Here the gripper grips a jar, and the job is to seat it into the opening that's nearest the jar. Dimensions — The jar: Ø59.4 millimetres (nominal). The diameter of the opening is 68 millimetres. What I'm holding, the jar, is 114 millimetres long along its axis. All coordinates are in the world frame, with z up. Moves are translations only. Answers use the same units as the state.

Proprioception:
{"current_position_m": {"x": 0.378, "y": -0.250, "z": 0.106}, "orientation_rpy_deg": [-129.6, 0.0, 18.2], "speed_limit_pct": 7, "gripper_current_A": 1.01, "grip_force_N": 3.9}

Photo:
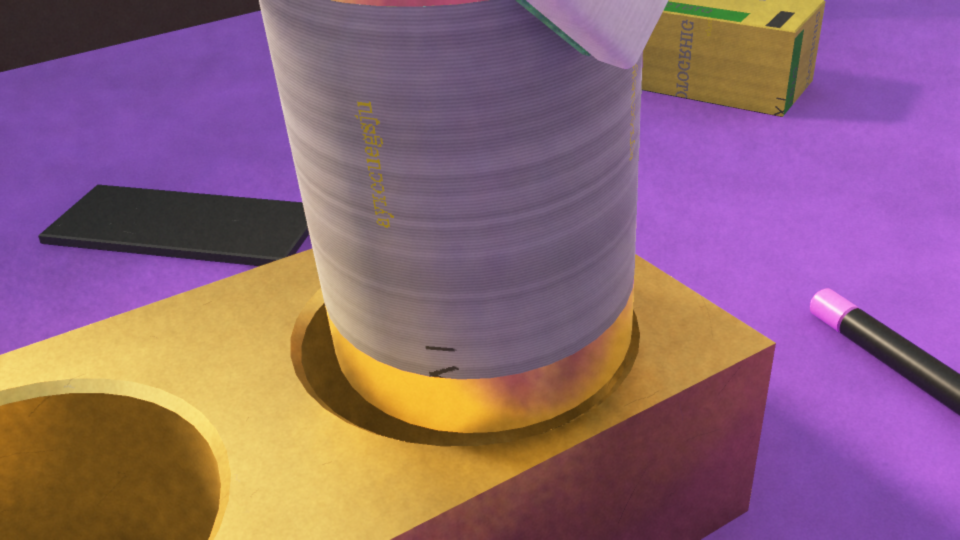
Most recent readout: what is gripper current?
1.01 A

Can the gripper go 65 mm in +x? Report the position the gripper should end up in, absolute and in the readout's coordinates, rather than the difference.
{"x": 0.443, "y": -0.250, "z": 0.106}

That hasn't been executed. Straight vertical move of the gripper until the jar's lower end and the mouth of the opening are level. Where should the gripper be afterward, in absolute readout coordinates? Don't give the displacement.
{"x": 0.378, "y": -0.250, "z": 0.103}
